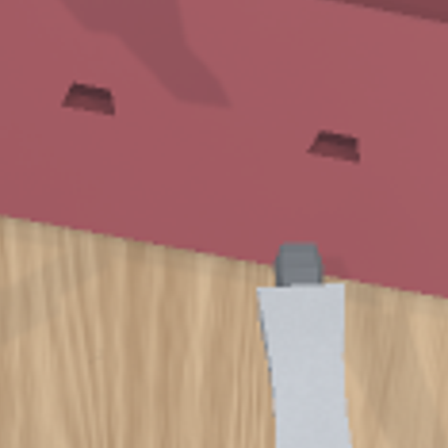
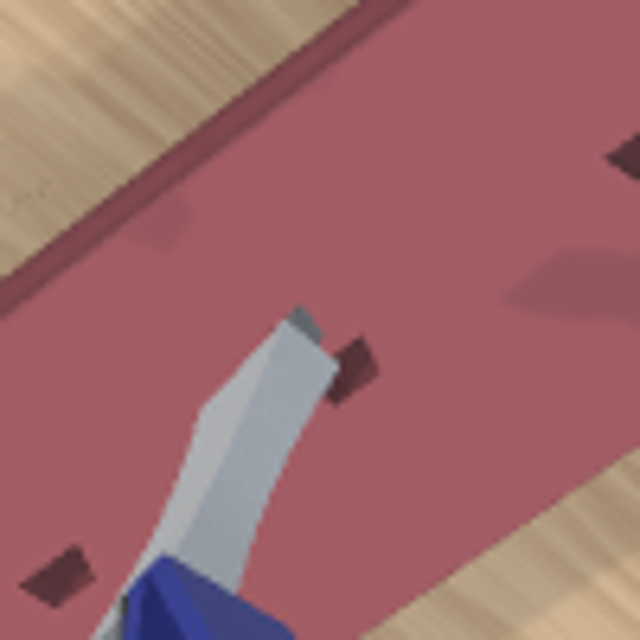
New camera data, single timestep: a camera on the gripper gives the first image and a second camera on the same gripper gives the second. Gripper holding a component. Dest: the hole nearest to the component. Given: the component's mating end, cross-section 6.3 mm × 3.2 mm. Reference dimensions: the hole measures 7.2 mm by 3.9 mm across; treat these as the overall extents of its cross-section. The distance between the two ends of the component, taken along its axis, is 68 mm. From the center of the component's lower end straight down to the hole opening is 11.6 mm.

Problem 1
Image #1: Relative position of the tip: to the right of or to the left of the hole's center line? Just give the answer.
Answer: Left
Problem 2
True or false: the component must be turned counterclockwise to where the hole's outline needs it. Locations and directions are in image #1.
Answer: False
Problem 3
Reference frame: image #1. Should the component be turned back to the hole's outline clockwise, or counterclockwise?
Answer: clockwise
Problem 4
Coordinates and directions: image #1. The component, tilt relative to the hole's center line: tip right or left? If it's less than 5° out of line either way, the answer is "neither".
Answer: Left
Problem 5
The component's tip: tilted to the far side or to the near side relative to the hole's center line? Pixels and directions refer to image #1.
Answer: Near side
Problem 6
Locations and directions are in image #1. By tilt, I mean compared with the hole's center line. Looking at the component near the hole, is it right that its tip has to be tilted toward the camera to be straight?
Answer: No
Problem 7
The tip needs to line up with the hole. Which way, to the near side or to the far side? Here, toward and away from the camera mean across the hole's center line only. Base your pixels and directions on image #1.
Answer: Near side
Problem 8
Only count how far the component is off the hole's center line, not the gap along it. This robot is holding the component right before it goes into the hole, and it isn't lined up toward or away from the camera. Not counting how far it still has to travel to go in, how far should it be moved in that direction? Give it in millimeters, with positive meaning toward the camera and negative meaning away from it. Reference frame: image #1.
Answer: +9.0 mm
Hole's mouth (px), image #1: [336, 146]
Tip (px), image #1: [297, 251]
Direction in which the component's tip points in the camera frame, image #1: [-0.07, -0.65, 0.76]
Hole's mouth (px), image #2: [344, 373]
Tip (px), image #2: [292, 338]
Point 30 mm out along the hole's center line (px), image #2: [338, 561]
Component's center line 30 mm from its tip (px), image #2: [202, 532]
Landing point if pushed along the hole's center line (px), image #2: [297, 277]
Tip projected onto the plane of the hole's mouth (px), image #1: [303, 198]
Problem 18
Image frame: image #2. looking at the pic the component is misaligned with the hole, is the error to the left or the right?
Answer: to the left
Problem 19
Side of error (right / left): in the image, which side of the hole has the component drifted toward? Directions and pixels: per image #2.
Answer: Left
